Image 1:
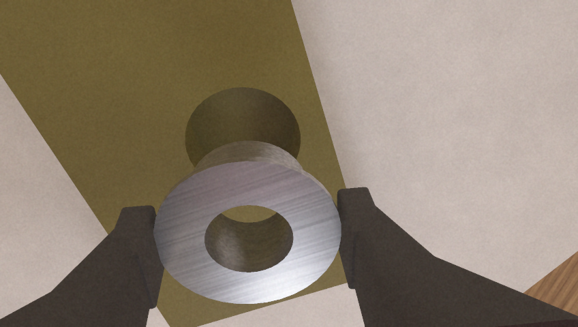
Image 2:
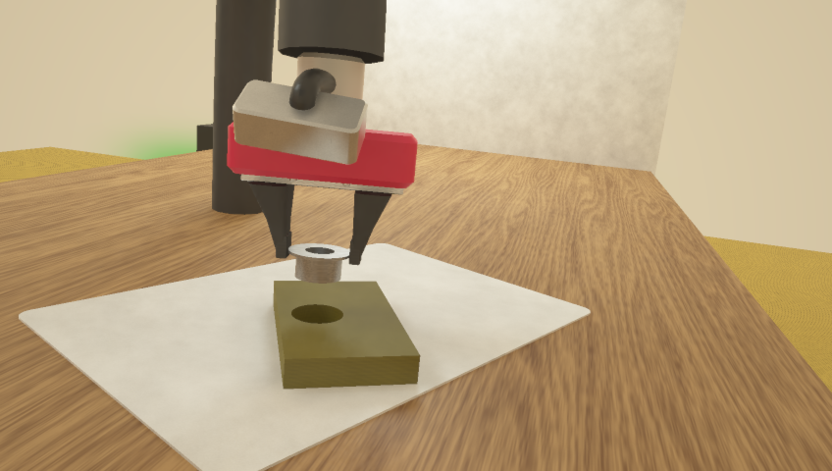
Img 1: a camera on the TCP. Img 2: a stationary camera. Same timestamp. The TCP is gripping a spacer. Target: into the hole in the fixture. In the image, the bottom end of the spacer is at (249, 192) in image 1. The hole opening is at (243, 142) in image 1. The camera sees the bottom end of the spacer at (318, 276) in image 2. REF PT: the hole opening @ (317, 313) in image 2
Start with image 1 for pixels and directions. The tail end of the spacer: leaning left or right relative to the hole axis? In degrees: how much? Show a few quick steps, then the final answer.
Leading end at (249, 192)
10 mm back along its center line: (249, 216)
If it were straight, that would be at (249, 214)
The difference has a component of 0.3 px left
At about 4.09 px/mm, that's 0.3 / 4.09 = 0.1 mm
Its tail end leans asin(0.1 / 10) = 1° that way, so its leading end points right
Final answer: left, 1°
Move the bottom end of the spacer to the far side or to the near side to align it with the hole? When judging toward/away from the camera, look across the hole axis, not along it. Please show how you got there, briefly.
Image 1: leading end at (249, 192), hole at (243, 142)
Image 2: leading end at (318, 276), hole at (317, 313)
Let g be the gap along the axis, d the offset away from image 1's camera, and s the offset to the right in image 1
s ≈ 1.6 mm
In image 1 it looks 13.4 mm out along the axis: 0.44 g + 0.9 d - 0.01 s = 13.4
In image 2 it looks 25.2 mm out along the axis: 0.93 g + 0.36 d + 0.08 s = 25.2
Solving: g = 26.1 mm, d = 2.1 mm
Final answer: near side
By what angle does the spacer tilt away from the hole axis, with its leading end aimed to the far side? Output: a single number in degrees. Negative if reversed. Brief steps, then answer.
If it were straight, the spacer would be seen about 33° from end-on
It's seen about 36° from end-on
Its tail end leans 36 - 33 = 3° to the far side, so its leading end points to the near side
Final answer: -3
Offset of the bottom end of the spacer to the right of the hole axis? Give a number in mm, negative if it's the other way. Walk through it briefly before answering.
Leading end at (249, 192), hole at (243, 142)
Gap along the axis ≈ 26.2 mm
Pushed straight in, it lands at (248, 148)
Its miss has a component of 4.9 px right
Scale that way ≈ 3.18 px/mm
Offset = 4.9 / 3.18 = 1.5 mm
Final answer: 1.5
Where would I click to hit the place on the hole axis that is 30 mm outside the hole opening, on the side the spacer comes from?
(243, 194)
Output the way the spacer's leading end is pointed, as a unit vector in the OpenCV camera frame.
[-0.08, -0.53, 0.85]
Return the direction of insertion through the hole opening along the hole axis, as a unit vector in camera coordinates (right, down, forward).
[-0.09, -0.48, 0.87]
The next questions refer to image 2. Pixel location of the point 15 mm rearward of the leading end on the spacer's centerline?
(319, 255)
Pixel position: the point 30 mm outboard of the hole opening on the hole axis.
(319, 272)
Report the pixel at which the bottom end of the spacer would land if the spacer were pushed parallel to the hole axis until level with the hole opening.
(316, 312)
